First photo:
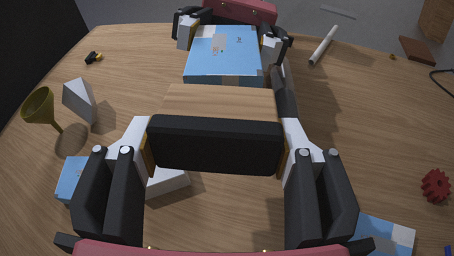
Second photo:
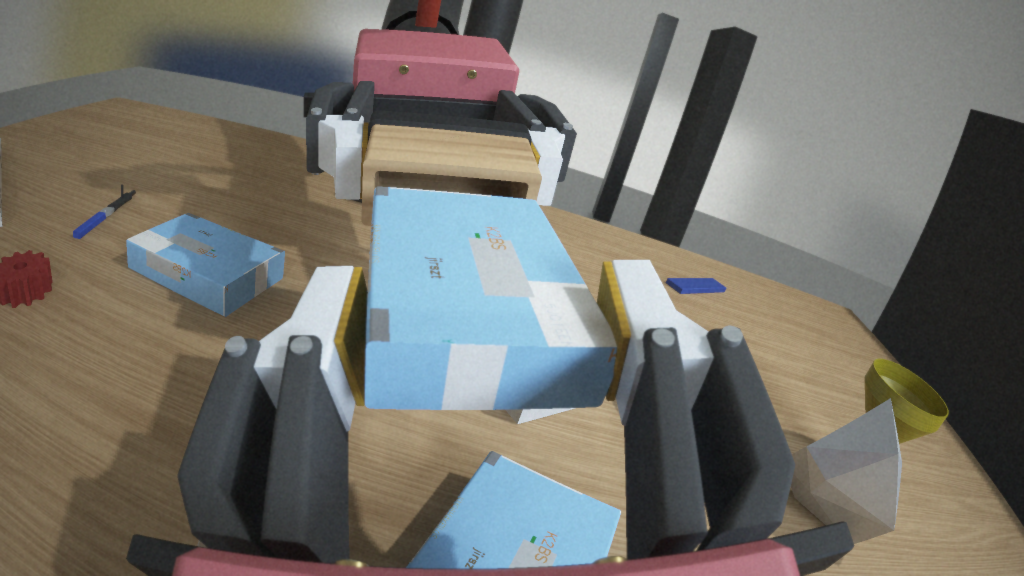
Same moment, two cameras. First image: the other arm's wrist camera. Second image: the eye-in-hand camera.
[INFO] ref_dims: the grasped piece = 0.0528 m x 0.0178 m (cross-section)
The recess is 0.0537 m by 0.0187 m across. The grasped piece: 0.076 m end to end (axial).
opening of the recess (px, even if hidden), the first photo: (221, 104)
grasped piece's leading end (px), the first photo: (223, 85)
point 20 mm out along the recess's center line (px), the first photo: (223, 87)
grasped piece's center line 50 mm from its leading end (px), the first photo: (225, 47)
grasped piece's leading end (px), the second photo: (454, 217)
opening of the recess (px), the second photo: (450, 199)
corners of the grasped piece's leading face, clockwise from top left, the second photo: (374, 186), (537, 200), (526, 247), (370, 237)
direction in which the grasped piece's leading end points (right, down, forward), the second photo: [-0.20, -0.54, 0.82]
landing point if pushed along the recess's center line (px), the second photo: (452, 191)
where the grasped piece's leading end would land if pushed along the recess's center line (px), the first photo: (220, 100)
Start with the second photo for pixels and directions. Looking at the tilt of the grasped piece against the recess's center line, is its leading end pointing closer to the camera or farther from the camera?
farther
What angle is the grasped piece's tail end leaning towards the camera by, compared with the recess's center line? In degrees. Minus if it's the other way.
7.6
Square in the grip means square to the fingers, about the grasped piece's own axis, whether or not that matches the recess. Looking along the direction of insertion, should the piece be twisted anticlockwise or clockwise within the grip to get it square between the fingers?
anticlockwise
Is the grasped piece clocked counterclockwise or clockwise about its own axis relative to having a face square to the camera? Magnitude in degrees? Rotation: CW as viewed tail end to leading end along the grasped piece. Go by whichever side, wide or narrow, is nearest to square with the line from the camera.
clockwise, 20.8 degrees
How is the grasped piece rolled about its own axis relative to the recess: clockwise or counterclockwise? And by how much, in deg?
clockwise, 1.7 degrees
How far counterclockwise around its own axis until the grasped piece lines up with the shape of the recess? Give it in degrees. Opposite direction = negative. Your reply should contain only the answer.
1.7
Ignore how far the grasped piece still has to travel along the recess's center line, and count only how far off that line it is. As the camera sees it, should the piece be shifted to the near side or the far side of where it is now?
the far side
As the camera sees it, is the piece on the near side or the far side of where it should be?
the near side
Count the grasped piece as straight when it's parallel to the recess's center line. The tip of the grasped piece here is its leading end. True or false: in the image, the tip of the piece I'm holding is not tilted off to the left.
False
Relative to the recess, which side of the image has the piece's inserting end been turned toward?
Left
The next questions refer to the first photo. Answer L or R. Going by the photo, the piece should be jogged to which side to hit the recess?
R
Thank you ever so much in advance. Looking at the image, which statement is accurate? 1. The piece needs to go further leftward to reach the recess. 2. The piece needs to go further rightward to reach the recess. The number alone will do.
2
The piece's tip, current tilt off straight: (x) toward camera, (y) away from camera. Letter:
y
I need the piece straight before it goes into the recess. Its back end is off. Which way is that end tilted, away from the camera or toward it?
Toward the camera.
